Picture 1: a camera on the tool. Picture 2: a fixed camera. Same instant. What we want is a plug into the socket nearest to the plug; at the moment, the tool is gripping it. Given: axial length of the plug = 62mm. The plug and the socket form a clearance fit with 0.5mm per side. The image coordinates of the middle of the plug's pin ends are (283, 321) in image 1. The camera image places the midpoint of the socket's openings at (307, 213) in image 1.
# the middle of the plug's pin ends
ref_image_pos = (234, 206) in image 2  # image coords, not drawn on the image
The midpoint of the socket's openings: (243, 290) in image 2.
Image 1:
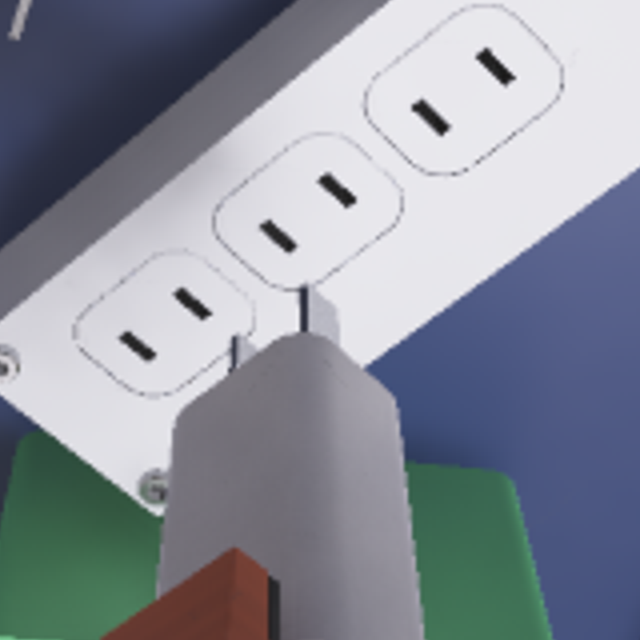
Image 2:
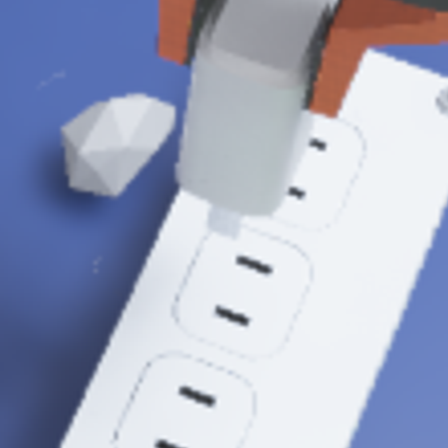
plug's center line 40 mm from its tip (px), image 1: (285, 568)
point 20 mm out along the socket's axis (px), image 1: (314, 295)
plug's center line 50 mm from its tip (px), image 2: (263, 54)
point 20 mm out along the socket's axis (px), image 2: (256, 236)
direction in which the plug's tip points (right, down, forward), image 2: [0.01, 0.54, 0.84]
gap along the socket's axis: 29.2 mm
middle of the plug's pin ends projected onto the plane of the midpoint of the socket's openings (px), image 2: (215, 286)
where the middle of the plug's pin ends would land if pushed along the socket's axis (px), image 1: (278, 198)
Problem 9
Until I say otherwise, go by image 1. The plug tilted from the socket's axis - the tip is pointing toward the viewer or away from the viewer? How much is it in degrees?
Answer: 0°
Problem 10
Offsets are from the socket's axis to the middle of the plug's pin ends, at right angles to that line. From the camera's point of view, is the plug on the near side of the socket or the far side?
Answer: The near side.
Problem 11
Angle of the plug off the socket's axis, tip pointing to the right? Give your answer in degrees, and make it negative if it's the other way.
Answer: 1
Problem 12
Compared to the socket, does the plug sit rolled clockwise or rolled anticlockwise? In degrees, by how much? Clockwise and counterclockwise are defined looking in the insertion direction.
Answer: 0°
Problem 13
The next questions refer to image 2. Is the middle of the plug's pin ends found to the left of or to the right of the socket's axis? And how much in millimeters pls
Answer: left, 5.4 mm
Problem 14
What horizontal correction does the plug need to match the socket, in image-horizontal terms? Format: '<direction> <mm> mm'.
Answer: right 5.4 mm
